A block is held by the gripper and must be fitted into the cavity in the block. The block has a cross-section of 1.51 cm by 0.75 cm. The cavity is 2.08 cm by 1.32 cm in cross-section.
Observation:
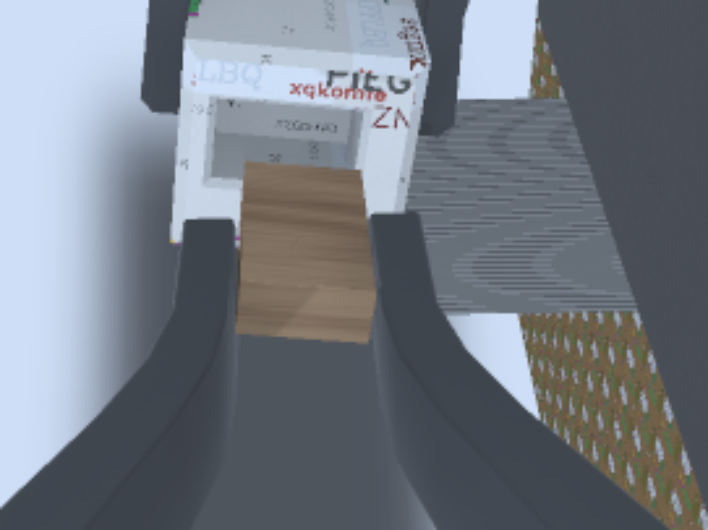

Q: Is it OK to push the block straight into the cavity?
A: Yes. It's lined up and straight, so push it straight in.
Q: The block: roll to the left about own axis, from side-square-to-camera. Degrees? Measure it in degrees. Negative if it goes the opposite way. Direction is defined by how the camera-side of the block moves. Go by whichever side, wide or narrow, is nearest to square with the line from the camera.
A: -8
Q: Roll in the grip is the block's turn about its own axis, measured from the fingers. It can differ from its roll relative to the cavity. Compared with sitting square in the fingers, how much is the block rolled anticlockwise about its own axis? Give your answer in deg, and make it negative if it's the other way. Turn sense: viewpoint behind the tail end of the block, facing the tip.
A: -8
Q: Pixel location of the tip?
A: (300, 189)
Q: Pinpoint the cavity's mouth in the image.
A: (286, 148)
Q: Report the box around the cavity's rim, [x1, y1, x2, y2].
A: [210, 102, 364, 193]
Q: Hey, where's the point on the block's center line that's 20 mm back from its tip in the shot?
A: (304, 286)
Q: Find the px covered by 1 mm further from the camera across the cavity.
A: 6.0
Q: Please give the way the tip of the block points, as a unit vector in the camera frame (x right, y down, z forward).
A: [0.00, -0.43, 0.90]
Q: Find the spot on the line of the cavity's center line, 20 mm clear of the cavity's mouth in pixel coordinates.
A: (287, 230)
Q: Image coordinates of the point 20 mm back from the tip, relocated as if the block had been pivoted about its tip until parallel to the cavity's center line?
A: (303, 286)
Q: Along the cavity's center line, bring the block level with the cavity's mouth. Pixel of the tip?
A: (298, 136)
